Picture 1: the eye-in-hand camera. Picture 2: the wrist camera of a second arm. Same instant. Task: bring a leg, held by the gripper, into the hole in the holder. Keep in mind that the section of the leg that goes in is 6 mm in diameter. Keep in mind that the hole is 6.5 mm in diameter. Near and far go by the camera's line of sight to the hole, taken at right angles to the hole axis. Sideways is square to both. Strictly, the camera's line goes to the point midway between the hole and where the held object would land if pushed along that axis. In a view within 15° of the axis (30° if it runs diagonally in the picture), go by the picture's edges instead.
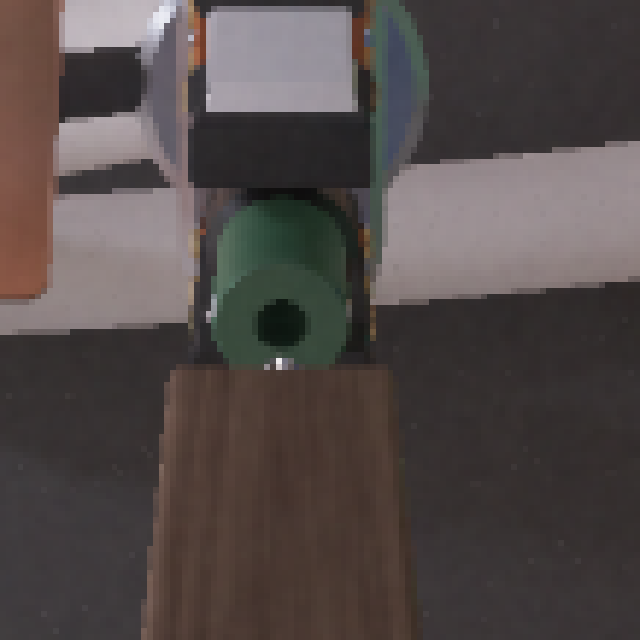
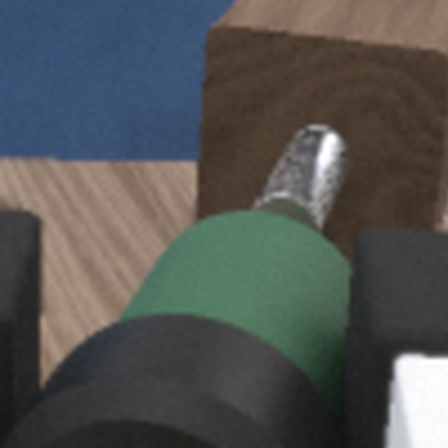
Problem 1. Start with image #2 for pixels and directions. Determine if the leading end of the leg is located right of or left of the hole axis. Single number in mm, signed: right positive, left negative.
-1.2
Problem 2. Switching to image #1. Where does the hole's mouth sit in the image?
(281, 324)
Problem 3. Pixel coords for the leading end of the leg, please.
(282, 380)
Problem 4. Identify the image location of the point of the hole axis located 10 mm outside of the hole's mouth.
(281, 364)
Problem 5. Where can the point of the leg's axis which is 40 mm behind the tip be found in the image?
(282, 583)
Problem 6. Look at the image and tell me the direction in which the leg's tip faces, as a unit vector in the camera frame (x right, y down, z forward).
[0.00, -0.42, 0.91]
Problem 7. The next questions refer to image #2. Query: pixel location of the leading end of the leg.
(282, 228)
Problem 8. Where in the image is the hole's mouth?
(257, 314)
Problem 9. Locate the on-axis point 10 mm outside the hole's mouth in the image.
(283, 260)
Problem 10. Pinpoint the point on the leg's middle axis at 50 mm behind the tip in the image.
(366, 61)
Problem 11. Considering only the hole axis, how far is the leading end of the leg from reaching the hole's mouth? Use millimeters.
16.5 mm
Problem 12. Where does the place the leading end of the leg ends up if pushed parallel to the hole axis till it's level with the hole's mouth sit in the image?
(239, 312)
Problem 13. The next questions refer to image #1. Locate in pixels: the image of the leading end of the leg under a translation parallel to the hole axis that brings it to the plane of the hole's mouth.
(282, 314)
